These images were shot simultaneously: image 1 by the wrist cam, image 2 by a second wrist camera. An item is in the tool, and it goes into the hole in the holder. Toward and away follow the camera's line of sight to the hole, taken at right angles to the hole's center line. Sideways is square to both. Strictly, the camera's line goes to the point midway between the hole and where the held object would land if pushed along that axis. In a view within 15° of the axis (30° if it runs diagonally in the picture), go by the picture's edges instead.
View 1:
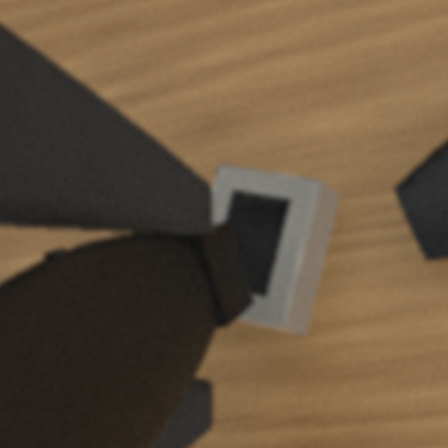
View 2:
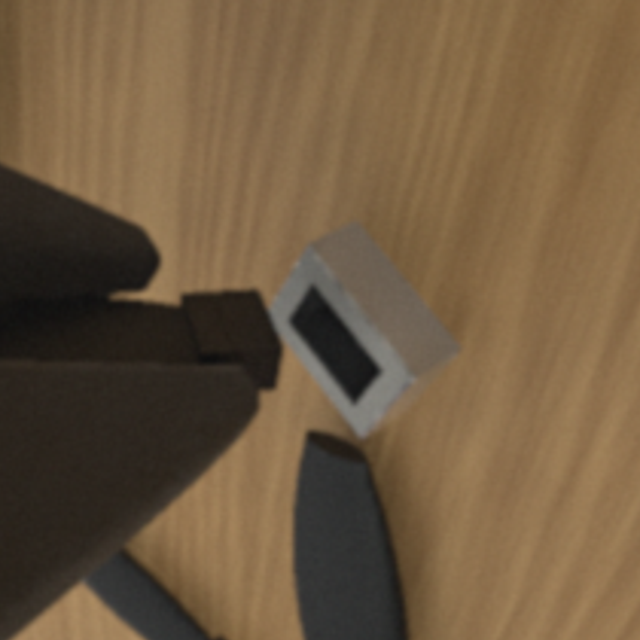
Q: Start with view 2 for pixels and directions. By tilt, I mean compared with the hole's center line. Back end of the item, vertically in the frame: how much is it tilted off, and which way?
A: 23.2°, up
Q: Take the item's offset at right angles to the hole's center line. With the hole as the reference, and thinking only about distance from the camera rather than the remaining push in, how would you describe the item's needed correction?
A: Closer to the camera
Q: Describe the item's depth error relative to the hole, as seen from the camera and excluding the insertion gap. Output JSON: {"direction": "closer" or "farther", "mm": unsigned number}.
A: {"direction": "farther", "mm": 1.2}
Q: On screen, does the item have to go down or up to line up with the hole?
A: Down
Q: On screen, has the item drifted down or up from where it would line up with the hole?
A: Up
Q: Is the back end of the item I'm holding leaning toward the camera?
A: No.
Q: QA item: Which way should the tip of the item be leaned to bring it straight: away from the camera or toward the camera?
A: The tip should be leaned 14.8° away from the camera.
